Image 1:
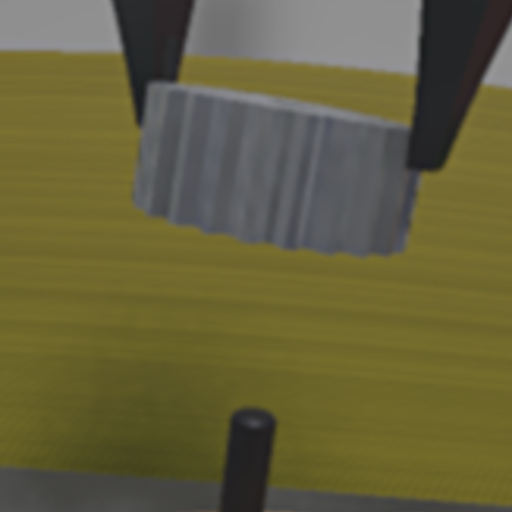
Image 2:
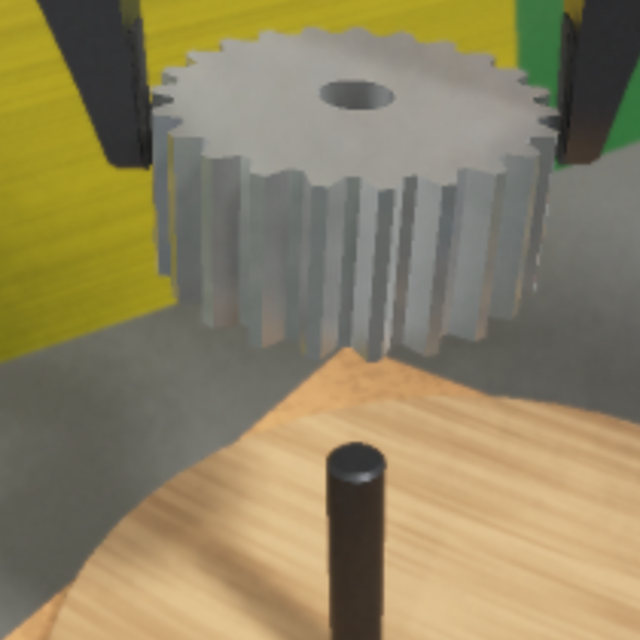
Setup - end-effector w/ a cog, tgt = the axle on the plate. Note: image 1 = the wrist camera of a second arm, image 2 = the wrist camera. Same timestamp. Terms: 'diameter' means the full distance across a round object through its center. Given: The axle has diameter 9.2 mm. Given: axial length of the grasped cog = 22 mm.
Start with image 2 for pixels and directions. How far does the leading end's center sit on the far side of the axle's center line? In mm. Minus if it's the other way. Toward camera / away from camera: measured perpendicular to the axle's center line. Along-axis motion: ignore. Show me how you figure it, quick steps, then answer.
Image 2: leading end at (347, 248), axle at (355, 457)
Image 1: leading end at (269, 220), axle at (254, 413)
Let g be the gap along the axis, d the offset away from image 2's camera, and s the offset to the right in image 2
s ≈ -1.2 mm
In image 2 it looks 27.2 mm out along the axis: 0.75 g + 0.66 d = 27.2
In image 1 it looks 35.3 mm out along the axis: 0.94 g + 0.3 d - 0.17 s = 35.3
Solving: g = 37.9 mm, d = -1.9 mm
Final answer: -1.9
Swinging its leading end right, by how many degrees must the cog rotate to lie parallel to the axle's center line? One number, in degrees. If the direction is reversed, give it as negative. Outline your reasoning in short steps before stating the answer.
Leading end at (347, 248)
20 mm back along its center line: (355, 107)
If it were straight, that would be at (347, 107)
The difference has a component of 8.3 px right
At about 8.17 px/mm, that's 8.3 / 8.17 = 1.0 mm
Its back end leans asin(1.0 / 20) = 3° that way, so its leading end points left
Final answer: 3
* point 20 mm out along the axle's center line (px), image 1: (267, 314)
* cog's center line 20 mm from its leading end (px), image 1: (289, 113)
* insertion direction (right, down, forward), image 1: [-0.12, 0.90, 0.41]
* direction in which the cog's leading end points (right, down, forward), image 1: [-0.17, 0.89, 0.43]
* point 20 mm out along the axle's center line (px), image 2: (355, 351)
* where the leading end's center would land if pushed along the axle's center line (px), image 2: (347, 466)
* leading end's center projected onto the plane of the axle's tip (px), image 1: (243, 414)
